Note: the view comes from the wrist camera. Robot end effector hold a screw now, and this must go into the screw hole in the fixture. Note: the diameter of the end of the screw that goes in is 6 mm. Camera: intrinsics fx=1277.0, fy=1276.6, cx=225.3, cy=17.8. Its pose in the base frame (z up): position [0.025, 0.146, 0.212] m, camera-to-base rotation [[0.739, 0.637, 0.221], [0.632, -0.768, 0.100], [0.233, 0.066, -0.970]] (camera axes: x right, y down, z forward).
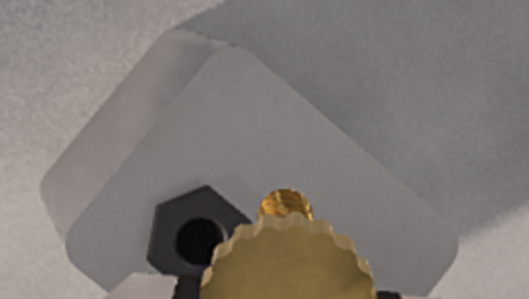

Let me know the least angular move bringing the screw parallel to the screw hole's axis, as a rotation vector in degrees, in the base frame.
[-10, 12, 0]
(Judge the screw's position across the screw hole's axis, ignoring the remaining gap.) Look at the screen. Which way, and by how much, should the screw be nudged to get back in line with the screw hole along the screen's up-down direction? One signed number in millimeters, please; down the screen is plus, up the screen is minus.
+13.1 mm
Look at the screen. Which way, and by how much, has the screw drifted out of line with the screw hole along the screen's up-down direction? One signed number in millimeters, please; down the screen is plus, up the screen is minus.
-13.1 mm
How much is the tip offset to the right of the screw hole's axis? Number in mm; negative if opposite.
0.0
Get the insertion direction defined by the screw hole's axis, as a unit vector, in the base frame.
[0.00, 0.00, -1.00]
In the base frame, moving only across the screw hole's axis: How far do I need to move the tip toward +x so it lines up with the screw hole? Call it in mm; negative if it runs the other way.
8.5
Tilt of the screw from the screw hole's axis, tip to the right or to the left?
Right
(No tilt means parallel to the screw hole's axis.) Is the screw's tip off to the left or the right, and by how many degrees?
The right, 16°
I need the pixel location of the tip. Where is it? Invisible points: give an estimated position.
(285, 214)
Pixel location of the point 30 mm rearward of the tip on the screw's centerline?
(287, 292)
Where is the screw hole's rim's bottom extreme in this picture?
(201, 266)
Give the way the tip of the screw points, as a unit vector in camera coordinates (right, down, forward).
[0.04, -0.06, 1.00]
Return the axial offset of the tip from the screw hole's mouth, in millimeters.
41.8 mm
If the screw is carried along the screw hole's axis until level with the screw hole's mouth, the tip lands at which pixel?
(201, 149)
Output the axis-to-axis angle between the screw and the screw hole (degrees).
16°
